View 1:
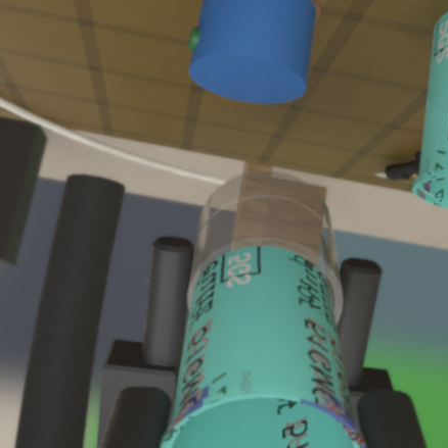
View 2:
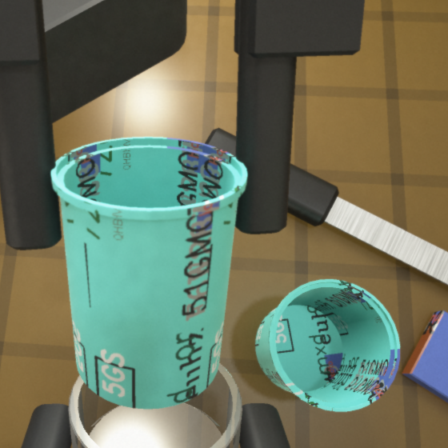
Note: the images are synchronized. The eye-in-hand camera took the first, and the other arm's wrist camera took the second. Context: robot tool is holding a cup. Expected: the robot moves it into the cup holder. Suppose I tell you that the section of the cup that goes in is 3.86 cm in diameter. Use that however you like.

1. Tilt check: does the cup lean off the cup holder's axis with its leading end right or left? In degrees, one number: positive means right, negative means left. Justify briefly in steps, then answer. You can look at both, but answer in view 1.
Leading end at (261, 303)
30 mm back along its center line: (262, 384)
If it were straight, that would be at (260, 385)
The difference has a component of 2.1 px right
At about 4.21 px/mm, that's 2.1 / 4.21 = 0.5 mm
Its tail end leans asin(0.5 / 30) = 1° that way, so its leading end points left
Answer: -1
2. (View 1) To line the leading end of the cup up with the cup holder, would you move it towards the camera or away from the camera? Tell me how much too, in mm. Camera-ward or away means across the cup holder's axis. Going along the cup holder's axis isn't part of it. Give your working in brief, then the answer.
View 1: leading end at (261, 303), cup holder at (265, 303)
View 2: leading end at (147, 353), cup holder at (155, 397)
Let g be the gap along the axis, d the offset away from view 1's camera, and s the offset to the right in view 1
s ≈ -1.1 mm
In view 1 it looks 0.0 mm out along the axis: 0.63 g + 0.78 d = 0.0
In view 2 it looks 11.1 mm out along the axis: 0.69 g - 0.72 d + 0.09 s = 11.1
Solving: g = 8.8 mm, d = -7.1 mm
Answer: 7.1 mm away
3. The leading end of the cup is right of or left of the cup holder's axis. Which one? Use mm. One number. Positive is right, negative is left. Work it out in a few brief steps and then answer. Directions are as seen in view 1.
Leading end at (261, 303), cup holder at (265, 303)
Gap along the axis ≈ 8.8 mm
Pushed straight in, it lands at (261, 284)
Its miss has a component of 3.7 px left
Scale that way ≈ 3.43 px/mm
Offset = 3.7 / 3.43 = 1.1 mm
Answer: -1.1
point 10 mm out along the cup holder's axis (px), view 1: (264, 326)
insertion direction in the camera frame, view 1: [0.02, -0.43, 0.90]
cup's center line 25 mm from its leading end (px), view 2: (148, 276)
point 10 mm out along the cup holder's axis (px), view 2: (155, 368)
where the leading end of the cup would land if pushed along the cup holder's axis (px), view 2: (148, 378)
